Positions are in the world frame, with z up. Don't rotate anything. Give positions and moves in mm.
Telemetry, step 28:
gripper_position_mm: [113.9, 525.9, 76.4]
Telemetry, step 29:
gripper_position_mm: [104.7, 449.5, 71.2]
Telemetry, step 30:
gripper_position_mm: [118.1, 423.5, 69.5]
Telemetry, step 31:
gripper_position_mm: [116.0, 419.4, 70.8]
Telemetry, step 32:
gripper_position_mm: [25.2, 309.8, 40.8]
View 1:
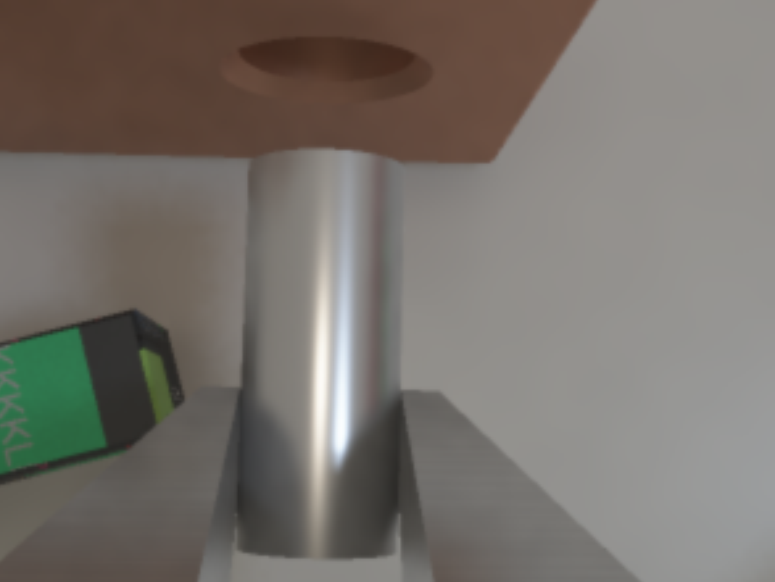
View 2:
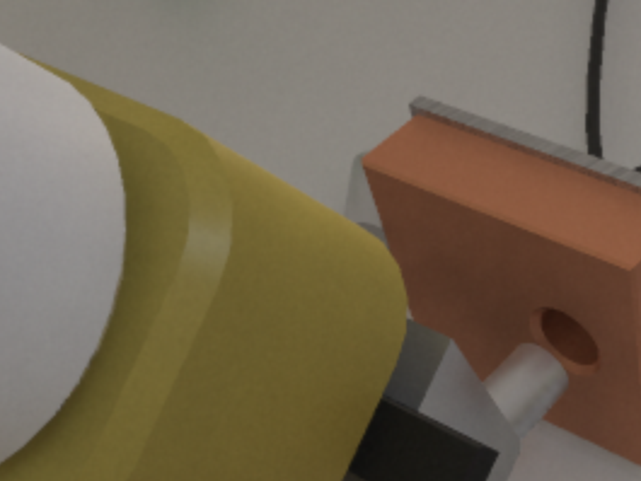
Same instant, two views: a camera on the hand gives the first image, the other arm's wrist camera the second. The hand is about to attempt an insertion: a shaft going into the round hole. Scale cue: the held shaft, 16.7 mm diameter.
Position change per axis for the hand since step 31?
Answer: [-90.8, -109.6, -30.0]
